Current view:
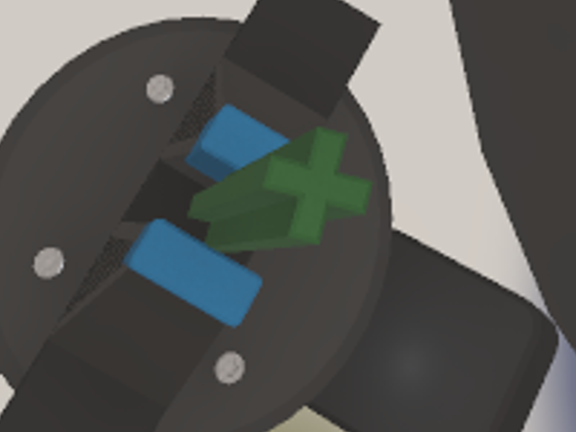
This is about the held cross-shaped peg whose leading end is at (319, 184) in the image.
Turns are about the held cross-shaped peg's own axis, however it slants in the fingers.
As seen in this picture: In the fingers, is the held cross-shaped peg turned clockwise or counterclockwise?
Counterclockwise
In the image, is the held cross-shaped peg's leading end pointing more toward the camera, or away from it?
Toward
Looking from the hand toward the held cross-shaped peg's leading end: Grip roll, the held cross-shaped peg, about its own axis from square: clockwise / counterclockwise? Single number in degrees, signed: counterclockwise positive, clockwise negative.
-15
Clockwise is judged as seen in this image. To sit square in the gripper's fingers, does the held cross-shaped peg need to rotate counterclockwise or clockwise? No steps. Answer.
Clockwise
